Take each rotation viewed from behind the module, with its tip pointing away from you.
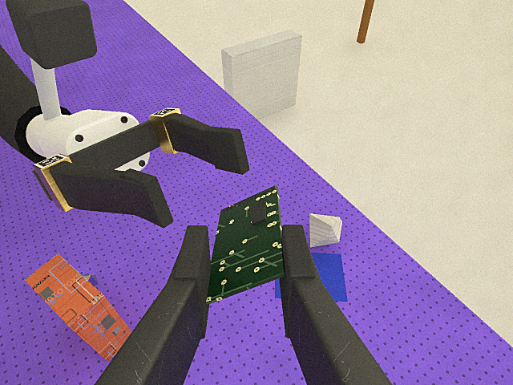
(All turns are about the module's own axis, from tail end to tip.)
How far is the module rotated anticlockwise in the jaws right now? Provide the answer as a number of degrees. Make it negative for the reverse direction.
28
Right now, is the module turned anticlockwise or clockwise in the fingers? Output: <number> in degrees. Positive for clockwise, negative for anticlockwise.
-28
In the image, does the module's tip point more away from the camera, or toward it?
Away
